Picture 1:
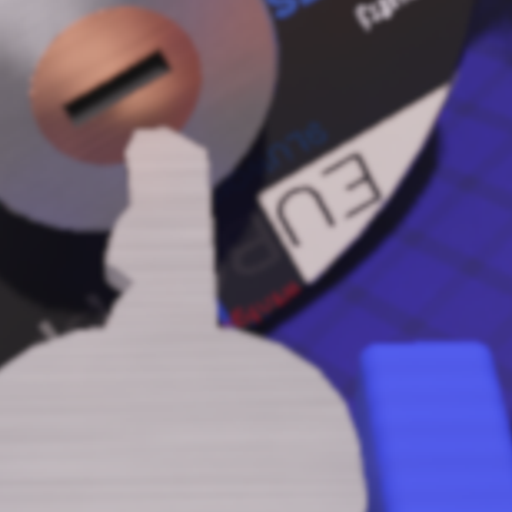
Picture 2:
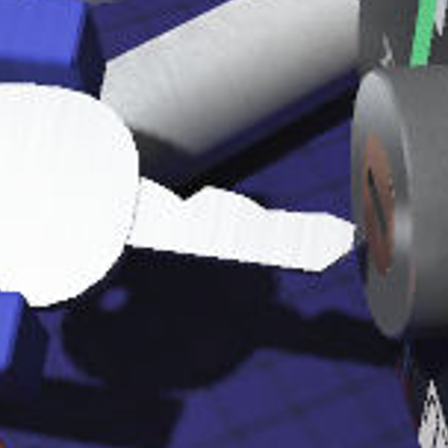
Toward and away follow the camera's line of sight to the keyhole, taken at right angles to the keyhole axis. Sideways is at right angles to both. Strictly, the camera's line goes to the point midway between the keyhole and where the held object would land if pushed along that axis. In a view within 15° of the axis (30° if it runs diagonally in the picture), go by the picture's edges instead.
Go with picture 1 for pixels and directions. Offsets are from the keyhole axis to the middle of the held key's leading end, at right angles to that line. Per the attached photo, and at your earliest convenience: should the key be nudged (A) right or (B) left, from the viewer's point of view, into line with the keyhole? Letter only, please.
B
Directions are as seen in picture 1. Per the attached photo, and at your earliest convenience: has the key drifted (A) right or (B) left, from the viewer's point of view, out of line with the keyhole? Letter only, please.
A
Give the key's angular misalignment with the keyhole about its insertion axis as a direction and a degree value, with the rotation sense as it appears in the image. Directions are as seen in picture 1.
clockwise 25 deg
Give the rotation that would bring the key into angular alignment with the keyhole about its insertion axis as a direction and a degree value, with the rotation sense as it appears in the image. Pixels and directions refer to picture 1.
anticlockwise 25 deg
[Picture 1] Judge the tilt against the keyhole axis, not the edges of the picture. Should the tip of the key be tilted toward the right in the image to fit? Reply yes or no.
no
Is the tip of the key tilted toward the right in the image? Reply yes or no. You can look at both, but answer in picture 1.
yes
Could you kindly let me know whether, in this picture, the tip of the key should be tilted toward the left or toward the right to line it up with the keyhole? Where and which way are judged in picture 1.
The tip should be tilted toward the left.
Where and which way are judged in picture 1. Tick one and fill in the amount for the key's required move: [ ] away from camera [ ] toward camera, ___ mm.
Toward camera, 4.7 mm
